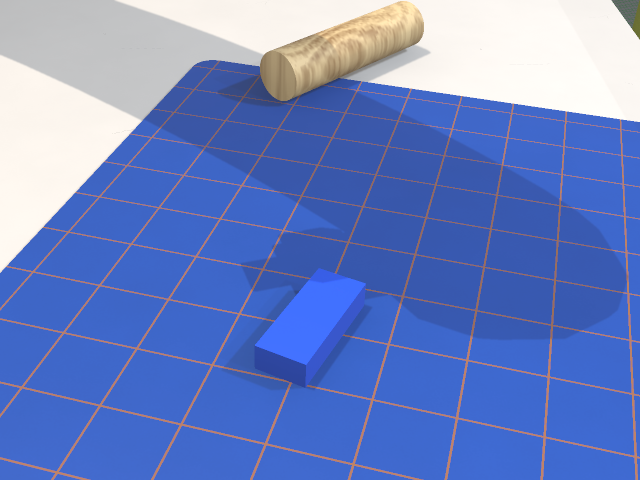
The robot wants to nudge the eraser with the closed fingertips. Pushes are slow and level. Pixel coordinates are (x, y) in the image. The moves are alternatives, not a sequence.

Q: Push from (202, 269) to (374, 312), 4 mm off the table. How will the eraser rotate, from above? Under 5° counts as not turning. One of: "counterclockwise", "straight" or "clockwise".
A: clockwise

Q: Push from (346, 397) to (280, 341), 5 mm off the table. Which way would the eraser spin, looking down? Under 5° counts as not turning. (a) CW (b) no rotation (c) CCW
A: a

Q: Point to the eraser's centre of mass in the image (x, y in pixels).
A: (312, 324)
